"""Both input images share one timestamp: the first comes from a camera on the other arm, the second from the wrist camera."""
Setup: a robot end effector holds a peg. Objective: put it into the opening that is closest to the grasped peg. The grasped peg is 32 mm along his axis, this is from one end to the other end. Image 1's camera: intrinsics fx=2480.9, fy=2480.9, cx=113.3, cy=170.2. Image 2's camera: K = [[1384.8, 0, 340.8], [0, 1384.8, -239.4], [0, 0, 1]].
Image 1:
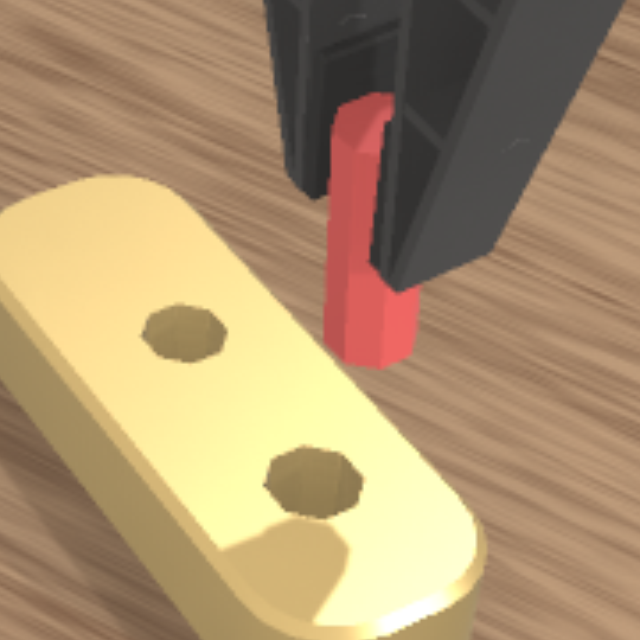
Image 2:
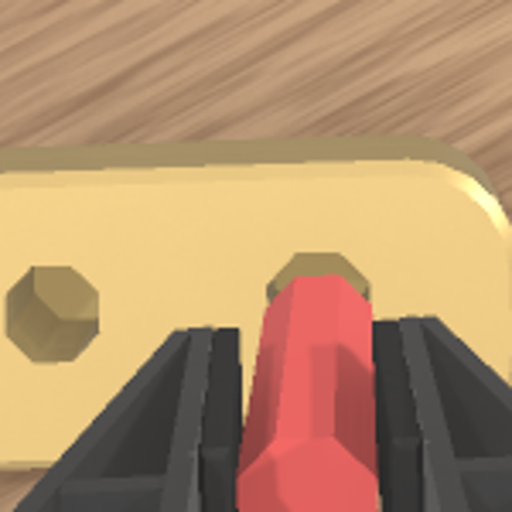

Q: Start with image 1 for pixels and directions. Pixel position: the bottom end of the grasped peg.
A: (370, 335)

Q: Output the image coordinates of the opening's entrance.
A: (314, 482)

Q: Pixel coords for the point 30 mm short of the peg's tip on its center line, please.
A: (381, 139)

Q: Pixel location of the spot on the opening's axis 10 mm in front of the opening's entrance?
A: (321, 424)

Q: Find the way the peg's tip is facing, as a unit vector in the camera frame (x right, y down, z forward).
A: [0.02, 0.76, 0.65]

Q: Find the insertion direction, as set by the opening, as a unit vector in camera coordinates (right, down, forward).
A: [-0.03, 0.77, 0.63]

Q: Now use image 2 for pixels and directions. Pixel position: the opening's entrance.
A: (319, 305)

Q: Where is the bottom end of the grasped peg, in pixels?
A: (319, 329)

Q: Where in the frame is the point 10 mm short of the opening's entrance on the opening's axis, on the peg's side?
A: (316, 336)

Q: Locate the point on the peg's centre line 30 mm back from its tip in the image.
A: (307, 493)

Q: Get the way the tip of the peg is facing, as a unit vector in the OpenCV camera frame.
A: [0.01, 0.00, 1.00]

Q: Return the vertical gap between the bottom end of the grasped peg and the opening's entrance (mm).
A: 23 mm

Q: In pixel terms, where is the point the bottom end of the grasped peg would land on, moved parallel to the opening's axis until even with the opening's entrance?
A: (324, 259)

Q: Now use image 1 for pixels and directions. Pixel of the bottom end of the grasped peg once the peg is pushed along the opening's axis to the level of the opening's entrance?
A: (351, 471)

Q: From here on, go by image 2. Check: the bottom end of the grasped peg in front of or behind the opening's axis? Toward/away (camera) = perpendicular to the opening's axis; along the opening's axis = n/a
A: In front

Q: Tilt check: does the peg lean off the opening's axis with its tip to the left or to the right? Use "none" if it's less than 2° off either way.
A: none

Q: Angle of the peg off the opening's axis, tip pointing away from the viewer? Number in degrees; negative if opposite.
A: -4

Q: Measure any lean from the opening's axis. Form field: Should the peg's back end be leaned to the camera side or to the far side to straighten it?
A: The back end should be leaned 4° to the camera side.

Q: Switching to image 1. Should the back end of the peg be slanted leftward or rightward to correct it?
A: It should be slanted rightward.

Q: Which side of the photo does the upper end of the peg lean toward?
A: The left.

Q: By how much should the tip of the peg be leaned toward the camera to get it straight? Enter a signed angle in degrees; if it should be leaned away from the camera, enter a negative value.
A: 2°
